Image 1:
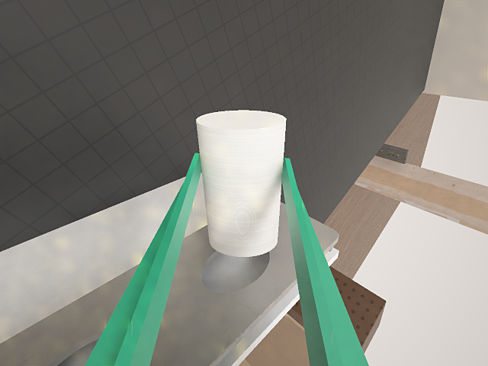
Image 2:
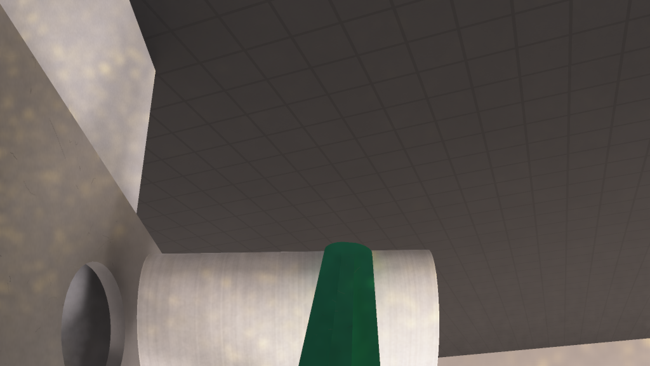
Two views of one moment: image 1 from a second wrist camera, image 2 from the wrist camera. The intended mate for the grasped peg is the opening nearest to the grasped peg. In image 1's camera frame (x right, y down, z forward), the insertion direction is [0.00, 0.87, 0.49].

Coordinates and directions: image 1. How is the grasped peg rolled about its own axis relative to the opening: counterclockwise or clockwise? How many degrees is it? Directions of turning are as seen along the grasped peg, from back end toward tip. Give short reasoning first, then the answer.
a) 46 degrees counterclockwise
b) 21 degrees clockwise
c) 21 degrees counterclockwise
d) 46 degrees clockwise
Across its tip, its midline runs from [209, 238] to [277, 239]
Matched to the opening, that would run from [217, 257] to [265, 223]
So it's rolled about 46° clockwise
Final answer: d
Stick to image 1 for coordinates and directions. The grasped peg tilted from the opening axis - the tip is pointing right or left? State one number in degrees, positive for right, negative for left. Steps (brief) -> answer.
Tip at [243, 239]
50 mm back along its center line: [241, 161]
If it were straight, that would be at [242, 160]
The difference has a component of 0.9 px left
At about 2.09 px/mm, that's 0.9 / 2.09 = 0.4 mm
Its back end leans asin(0.4 / 50) = 0° that way
Final answer: 0
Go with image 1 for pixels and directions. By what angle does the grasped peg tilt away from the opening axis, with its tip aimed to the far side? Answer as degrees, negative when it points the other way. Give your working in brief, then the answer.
Tip at [243, 239]
50 mm back along its center line: [241, 161]
If it were straight, that would be at [242, 160]
The difference has a component of 0.8 px to the near side
At about 0.92 px/mm, that's 0.8 / 0.92 = 0.9 mm
Its back end leans asin(0.9 / 50) = 1° that way, so its tip points to the far side
Final answer: 1
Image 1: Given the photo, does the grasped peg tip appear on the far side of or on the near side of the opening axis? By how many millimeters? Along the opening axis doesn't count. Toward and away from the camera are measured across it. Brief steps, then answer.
Image 1: tip at [243, 239], opening at [236, 263]
Image 2: tip at [153, 326], opening at [98, 330]
Let g be the gap along the axis, d the offset away from image 1's camera, and s the offset to the right in image 1
s ≈ 4.1 mm
In image 1 it looks 12.9 mm out along the axis: 0.67 g + 0.74 d - 0.01 s = 12.9
In image 2 it looks 13.4 mm out along the axis: 0.95 g + 0.27 d + 0.18 s = 13.4
Solving: g = 11.3 mm, d = 7.3 mm
Final answer: Far side, 7.3 mm
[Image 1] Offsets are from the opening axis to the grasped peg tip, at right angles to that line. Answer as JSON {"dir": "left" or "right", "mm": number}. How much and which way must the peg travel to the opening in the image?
{"dir": "left", "mm": 4.1}
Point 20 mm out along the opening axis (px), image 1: [235, 236]
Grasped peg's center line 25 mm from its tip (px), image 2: [250, 324]
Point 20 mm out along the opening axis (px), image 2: [181, 329]
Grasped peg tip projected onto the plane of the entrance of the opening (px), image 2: [109, 327]
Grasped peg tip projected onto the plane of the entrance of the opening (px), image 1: [243, 253]
